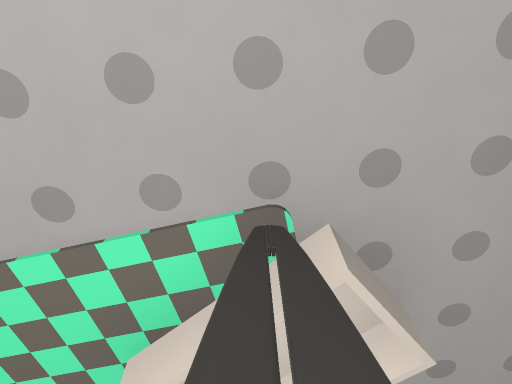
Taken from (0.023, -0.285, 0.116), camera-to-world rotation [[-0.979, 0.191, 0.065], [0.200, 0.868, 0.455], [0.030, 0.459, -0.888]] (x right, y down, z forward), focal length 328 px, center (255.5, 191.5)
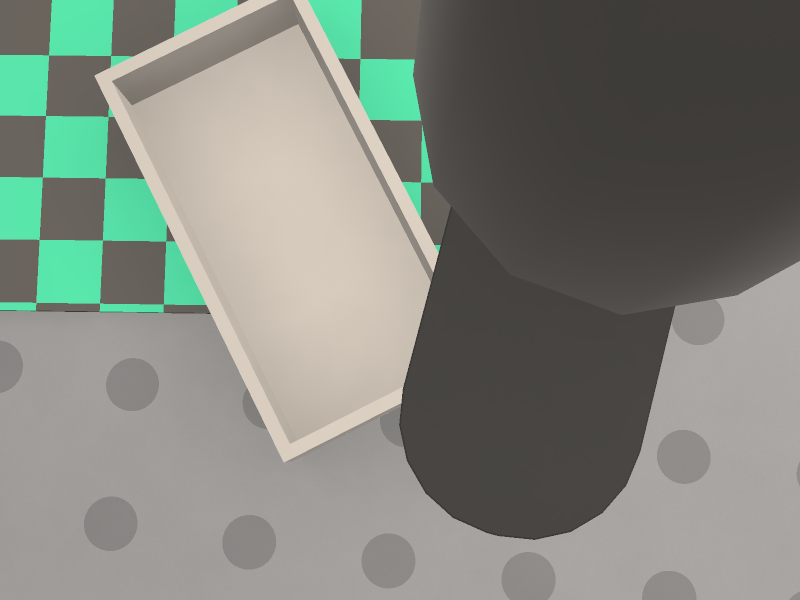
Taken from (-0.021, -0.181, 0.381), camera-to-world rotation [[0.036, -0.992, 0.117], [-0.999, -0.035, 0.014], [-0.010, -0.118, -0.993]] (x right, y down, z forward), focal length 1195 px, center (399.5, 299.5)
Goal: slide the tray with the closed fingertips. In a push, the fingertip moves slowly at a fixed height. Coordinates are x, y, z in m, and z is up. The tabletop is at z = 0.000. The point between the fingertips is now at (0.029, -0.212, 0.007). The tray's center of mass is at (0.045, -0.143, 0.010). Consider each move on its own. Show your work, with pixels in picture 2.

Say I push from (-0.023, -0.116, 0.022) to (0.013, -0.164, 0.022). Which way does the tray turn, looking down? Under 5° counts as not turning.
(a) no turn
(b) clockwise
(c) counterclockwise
Center of mass: (296, 225)
Path: (193, 439) to (358, 324)
Looking along the push, its line passes 0.038 m right of the center of mass.
Pushing on the right turns it counterclockwise.
Answer: c

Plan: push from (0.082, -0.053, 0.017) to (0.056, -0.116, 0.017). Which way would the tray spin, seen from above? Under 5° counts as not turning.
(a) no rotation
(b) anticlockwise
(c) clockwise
Center of mass: (296, 225)
Path: (16, 95) to (211, 184)
The line of the push goes through the center of mass.
The fingertip meets that side 52° from head-on, so it slides along it, and the force ends up left of the center of mass.
That turns it clockwise.
Answer: c

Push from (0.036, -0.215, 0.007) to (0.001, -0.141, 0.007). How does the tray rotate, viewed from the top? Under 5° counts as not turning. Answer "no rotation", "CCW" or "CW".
Center of mass: (296, 225)
Path: (523, 263) to (285, 364)
Looking along the push, its line passes 0.039 m left of the center of mass.
Pushing on the left turns it clockwise.
Answer: CW

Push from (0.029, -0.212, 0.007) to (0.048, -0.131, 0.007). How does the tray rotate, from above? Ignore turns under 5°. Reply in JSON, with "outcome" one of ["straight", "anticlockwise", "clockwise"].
Center of mass: (296, 225)
Path: (513, 283) to (260, 217)
The line of the push goes through the center of mass.
The fingertip meets that side 42° from head-on, so it slides along it, and the force ends up left of the center of mass.
That turns it clockwise.
Answer: {"outcome": "clockwise"}
